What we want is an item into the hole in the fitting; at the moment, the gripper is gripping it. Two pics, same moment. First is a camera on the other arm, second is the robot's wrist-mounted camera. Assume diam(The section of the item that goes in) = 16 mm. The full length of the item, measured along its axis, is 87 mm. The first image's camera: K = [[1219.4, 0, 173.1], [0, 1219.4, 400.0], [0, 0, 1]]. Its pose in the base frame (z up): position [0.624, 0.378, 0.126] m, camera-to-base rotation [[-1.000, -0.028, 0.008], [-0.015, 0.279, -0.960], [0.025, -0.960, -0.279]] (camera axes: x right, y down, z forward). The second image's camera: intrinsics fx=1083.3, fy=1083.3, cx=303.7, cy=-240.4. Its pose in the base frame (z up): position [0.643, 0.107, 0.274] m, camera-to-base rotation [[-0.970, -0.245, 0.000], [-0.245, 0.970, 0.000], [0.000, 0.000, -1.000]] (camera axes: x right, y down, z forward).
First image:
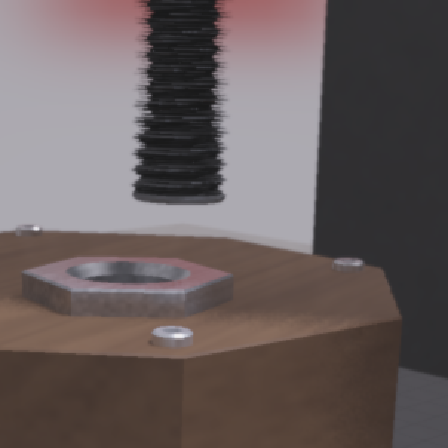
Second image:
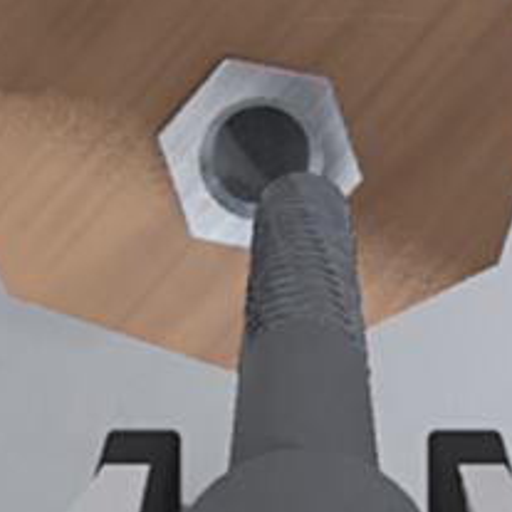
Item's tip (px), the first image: (178, 199)
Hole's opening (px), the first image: (128, 272)
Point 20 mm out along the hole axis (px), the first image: (130, 151)
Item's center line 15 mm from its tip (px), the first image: (181, 105)
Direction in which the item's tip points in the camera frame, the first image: [-0.03, 0.96, 0.28]
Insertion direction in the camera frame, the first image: [-0.02, 0.96, 0.28]
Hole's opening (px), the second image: (260, 159)
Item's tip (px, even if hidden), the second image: (303, 219)
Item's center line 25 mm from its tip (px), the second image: (303, 297)
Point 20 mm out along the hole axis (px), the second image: (255, 207)
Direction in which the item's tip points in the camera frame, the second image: [0.00, 0.00, 1.00]
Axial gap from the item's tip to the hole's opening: 12.8 mm
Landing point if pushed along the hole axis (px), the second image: (303, 187)
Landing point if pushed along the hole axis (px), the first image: (176, 276)
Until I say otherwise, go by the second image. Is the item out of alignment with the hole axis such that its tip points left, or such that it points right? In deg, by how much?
0°
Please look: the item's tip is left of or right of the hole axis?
Right
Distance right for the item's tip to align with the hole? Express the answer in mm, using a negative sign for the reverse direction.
-7.5
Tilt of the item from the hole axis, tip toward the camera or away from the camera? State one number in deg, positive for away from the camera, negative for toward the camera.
0
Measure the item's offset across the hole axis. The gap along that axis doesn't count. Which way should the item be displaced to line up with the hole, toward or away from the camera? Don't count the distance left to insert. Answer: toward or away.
toward
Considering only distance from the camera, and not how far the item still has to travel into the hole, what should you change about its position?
Move it closer to the camera
